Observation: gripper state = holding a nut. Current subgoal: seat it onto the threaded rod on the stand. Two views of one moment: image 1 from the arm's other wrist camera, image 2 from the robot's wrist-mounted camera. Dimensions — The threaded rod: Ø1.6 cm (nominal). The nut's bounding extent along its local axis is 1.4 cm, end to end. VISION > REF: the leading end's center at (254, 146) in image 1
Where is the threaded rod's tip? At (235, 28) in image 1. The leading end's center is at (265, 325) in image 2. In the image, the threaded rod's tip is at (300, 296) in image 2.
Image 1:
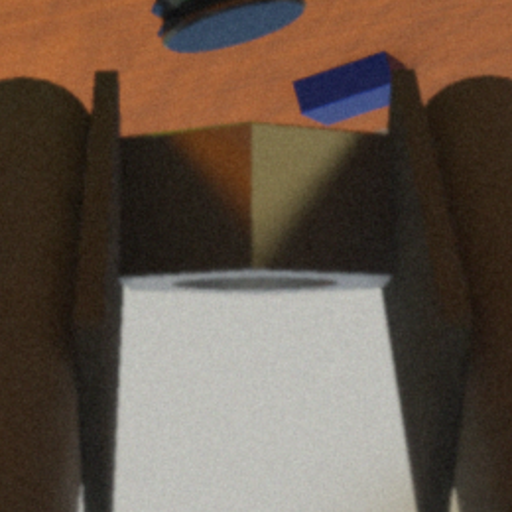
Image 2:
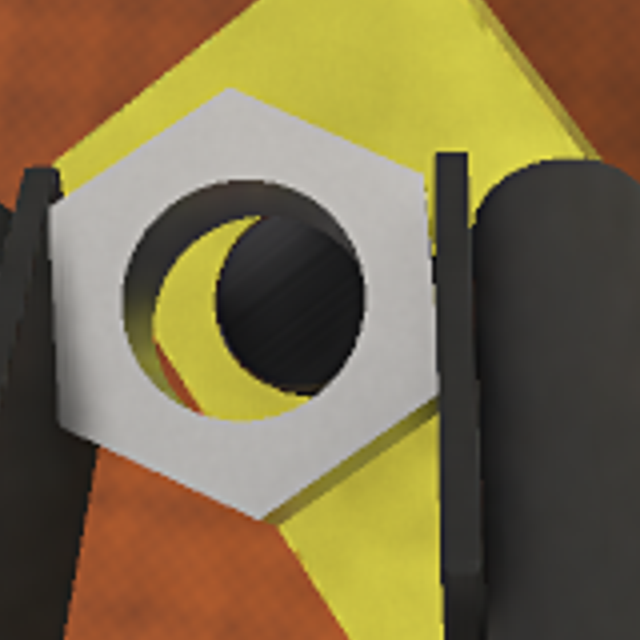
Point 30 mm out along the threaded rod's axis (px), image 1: (314, 310)
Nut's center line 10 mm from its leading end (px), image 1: (255, 247)
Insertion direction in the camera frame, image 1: [-0.26, -0.95, 0.15]
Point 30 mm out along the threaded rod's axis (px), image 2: (148, 250)
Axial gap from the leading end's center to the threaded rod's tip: 13 mm
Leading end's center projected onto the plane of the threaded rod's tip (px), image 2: (322, 339)
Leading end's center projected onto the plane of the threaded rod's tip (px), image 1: (219, 23)
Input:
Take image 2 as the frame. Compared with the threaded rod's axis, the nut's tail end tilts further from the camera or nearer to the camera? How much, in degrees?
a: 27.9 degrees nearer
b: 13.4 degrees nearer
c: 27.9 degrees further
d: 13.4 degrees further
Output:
b
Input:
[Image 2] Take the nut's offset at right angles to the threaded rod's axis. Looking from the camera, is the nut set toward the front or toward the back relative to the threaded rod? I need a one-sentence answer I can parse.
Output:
It is set toward the front.
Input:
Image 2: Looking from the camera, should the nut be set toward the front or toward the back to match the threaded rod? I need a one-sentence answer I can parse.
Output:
It should be set toward the back.
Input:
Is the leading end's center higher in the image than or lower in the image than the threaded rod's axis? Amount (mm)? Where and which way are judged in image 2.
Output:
3 mm lower
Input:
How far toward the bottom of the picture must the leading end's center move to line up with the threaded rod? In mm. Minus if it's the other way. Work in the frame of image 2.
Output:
-3
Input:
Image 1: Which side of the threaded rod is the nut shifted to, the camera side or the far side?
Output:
The camera side, 4 mm.
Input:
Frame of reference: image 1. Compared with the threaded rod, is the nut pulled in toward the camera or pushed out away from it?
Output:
Pulled in
